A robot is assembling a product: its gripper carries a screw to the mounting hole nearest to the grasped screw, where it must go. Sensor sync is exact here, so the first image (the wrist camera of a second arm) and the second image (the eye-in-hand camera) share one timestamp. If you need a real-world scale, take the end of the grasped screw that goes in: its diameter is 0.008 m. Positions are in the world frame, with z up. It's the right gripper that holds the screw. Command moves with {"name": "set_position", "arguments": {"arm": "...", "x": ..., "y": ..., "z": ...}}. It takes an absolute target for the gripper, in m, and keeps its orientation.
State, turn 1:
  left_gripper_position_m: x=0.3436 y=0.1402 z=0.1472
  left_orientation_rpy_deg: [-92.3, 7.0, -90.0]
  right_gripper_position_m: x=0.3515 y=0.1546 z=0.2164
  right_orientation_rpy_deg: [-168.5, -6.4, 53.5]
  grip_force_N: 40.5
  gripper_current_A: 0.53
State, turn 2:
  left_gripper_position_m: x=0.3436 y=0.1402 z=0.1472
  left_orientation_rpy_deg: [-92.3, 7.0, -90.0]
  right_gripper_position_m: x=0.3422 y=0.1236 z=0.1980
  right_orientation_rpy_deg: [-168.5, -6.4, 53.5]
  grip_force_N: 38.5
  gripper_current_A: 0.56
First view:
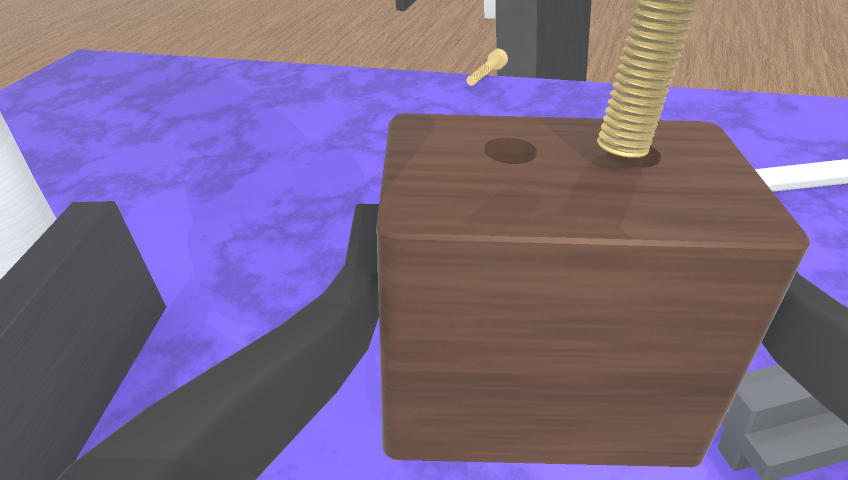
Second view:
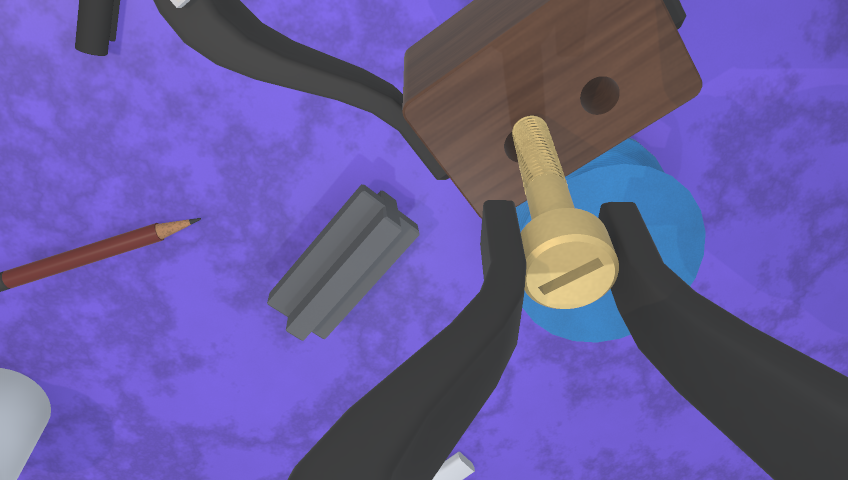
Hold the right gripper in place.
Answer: {"name": "set_position", "arguments": {"arm": "right", "x": 0.3422, "y": 0.1236, "z": 0.1980}}
